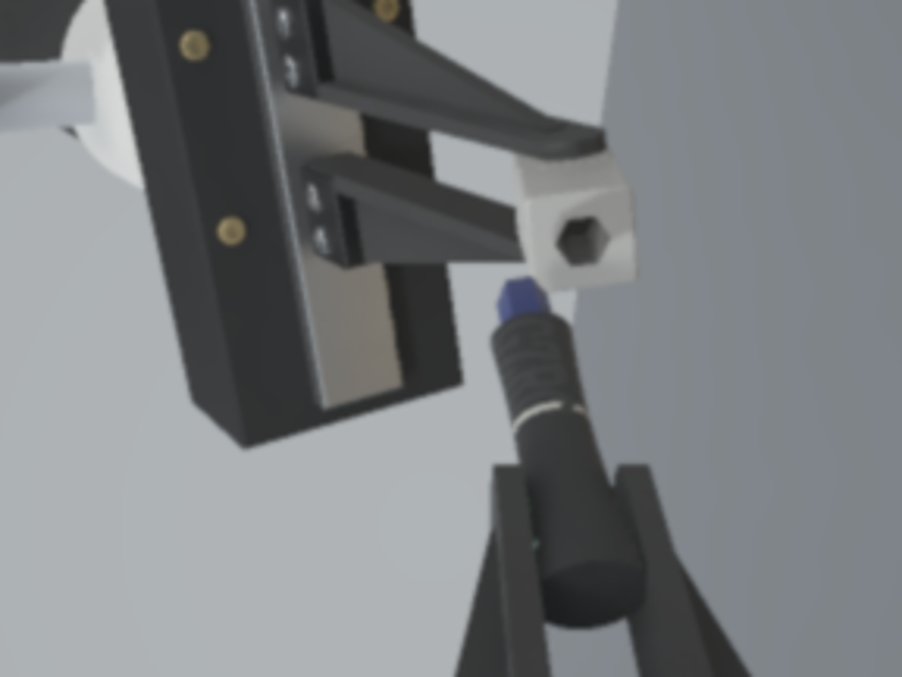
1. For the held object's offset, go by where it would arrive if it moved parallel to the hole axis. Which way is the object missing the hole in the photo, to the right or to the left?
It's missing it to the left.

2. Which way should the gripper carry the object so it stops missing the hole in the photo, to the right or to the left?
It should carry it to the right.
